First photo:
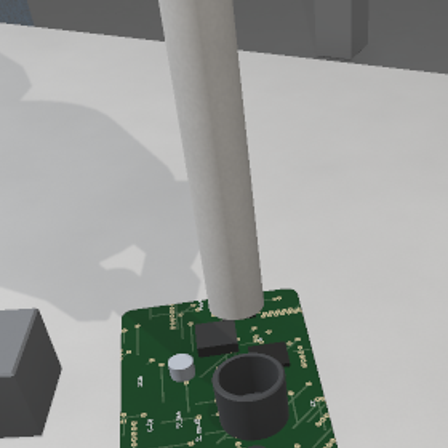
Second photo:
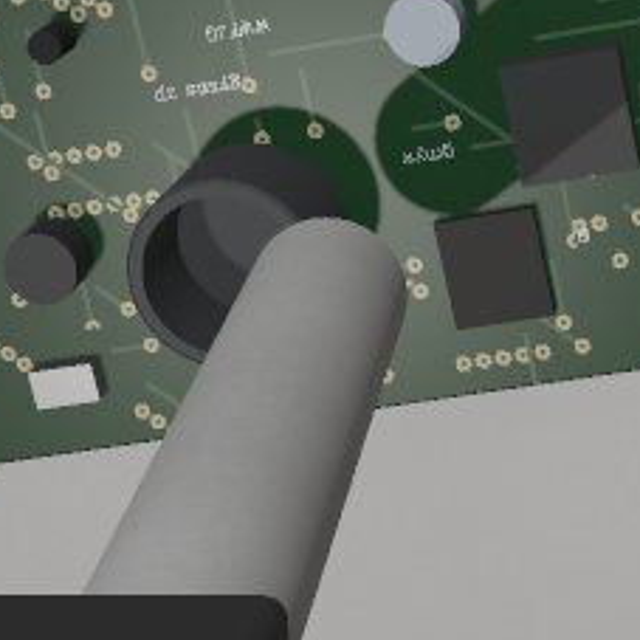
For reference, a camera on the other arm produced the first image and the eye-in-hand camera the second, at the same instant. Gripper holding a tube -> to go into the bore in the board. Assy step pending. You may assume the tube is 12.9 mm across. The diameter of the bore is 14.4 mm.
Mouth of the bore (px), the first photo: (248, 375)
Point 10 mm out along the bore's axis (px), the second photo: (193, 312)
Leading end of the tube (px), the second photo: (329, 293)
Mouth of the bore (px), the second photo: (223, 276)
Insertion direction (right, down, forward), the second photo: [0.08, -0.35, 0.93]
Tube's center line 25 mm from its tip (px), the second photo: (286, 396)
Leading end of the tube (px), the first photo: (236, 305)
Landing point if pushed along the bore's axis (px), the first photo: (242, 343)

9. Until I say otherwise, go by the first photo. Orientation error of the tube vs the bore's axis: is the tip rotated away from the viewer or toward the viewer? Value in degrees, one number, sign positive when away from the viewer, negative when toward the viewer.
-5
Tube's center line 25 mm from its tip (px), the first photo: (222, 199)
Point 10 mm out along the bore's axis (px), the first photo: (243, 341)

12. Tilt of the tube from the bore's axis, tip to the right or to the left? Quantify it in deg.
Left, 1°

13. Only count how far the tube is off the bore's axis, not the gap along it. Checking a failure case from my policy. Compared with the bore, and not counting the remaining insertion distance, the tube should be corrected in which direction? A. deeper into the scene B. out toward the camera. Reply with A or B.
B

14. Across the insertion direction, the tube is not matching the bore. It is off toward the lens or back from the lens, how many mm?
Back from the lens, 12.1 mm.
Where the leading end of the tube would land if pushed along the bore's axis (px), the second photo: (356, 253)

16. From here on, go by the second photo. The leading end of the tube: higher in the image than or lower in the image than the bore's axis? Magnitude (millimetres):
Higher, 2.4 mm

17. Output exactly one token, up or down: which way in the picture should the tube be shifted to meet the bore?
down
